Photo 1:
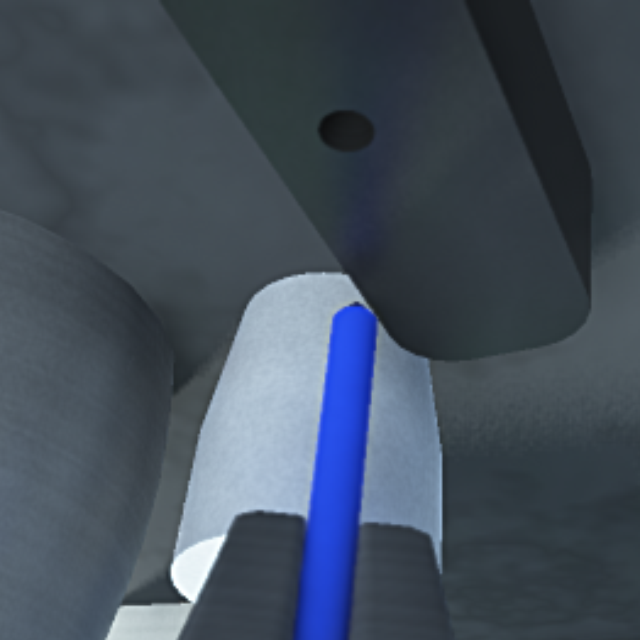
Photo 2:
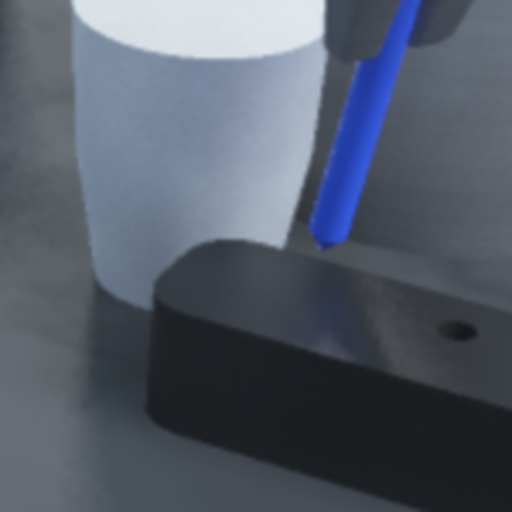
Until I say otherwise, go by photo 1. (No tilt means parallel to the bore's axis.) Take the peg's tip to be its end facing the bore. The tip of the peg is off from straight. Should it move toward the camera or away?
toward

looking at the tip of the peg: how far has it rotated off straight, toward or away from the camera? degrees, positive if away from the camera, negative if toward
+13°

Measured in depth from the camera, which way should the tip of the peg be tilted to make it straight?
Toward the camera

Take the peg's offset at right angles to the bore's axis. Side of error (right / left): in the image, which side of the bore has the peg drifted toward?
Right

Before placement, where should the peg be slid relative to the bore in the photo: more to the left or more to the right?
It should be slid more to the left.

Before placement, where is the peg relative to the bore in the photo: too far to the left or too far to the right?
It's too far to the right.

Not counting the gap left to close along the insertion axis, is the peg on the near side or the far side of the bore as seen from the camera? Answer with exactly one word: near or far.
far

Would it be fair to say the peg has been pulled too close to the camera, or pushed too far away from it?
pushed
